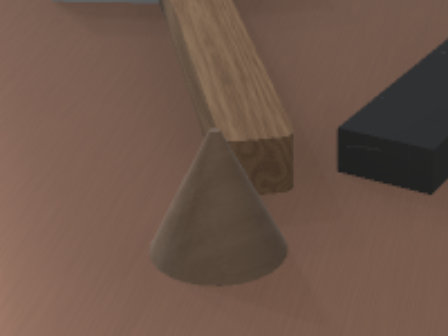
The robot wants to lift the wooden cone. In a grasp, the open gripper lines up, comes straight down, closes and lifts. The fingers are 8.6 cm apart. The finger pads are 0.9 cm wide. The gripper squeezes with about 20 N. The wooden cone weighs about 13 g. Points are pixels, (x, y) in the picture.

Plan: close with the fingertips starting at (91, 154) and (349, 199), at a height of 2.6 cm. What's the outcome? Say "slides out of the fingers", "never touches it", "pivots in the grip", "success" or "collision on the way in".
success
